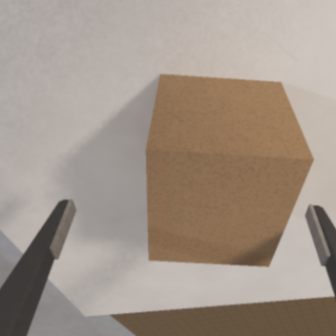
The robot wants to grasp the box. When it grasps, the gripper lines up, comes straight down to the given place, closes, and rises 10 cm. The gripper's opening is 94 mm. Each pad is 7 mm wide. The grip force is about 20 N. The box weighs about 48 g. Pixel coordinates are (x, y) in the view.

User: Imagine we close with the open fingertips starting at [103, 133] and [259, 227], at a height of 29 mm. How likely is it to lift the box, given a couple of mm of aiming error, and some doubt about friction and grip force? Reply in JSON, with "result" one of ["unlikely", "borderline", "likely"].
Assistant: {"result": "borderline"}
